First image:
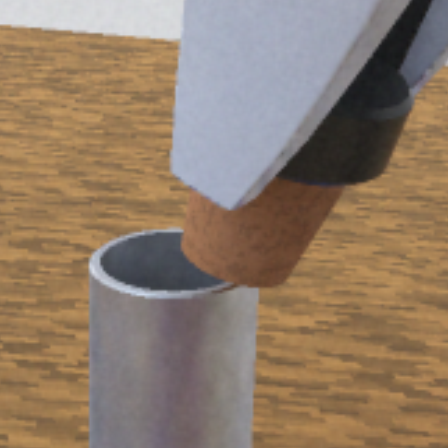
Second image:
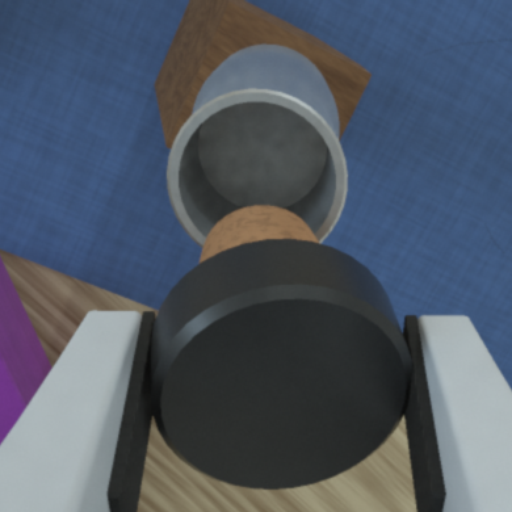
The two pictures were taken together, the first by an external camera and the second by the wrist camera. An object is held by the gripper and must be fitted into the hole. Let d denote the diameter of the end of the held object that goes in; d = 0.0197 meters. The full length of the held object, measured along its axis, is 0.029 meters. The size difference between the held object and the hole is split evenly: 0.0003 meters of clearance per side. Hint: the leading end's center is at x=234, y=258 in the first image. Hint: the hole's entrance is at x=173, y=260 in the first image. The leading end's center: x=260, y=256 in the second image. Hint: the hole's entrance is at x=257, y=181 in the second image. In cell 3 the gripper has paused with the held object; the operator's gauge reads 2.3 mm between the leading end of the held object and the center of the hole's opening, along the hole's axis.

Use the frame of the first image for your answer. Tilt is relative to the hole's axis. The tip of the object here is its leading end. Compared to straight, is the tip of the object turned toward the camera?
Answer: No
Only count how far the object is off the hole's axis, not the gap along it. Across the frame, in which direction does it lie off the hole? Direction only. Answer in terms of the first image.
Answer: right
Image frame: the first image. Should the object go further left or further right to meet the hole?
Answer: left
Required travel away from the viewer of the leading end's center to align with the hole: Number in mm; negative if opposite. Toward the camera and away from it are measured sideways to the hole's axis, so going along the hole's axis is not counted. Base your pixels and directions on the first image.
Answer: +5
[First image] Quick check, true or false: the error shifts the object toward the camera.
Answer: True
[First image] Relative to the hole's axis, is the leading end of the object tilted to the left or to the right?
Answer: left
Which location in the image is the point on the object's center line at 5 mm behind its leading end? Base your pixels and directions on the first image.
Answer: x=247, y=227
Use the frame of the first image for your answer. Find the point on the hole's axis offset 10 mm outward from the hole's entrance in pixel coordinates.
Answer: x=175, y=193
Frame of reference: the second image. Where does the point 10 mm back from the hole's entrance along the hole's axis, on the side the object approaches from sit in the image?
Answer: x=255, y=197
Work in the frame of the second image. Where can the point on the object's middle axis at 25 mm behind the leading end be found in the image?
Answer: x=281, y=376
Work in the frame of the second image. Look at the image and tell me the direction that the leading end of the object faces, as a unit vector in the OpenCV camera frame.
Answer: [-0.16, -0.57, 0.80]
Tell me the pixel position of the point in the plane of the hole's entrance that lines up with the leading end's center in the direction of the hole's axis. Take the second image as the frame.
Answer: x=260, y=251
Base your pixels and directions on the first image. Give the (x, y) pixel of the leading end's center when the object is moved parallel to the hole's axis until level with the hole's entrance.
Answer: x=233, y=274
